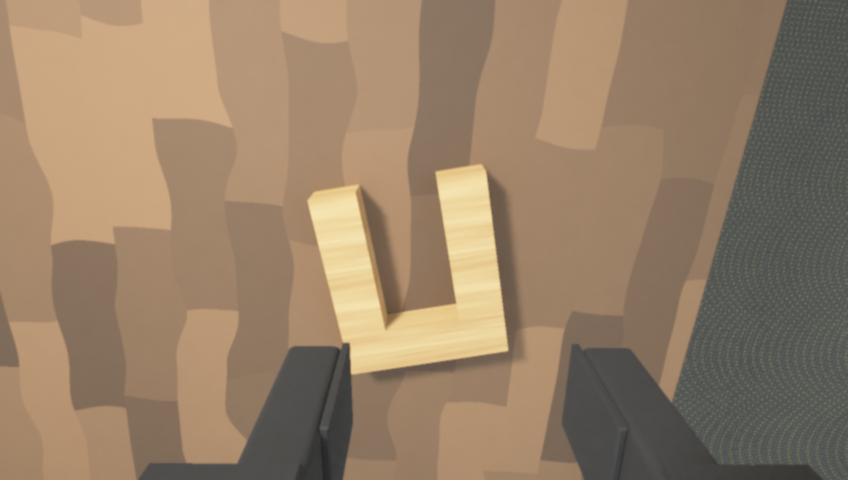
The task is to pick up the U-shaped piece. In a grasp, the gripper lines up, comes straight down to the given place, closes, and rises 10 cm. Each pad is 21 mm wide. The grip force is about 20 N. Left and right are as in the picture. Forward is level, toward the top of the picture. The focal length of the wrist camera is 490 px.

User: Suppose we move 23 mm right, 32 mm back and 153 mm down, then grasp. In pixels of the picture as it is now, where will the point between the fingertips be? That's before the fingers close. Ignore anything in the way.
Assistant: (477, 261)

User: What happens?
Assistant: It's held firmly, and lifts cleanly.

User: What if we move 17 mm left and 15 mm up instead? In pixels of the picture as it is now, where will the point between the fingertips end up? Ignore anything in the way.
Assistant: (378, 431)
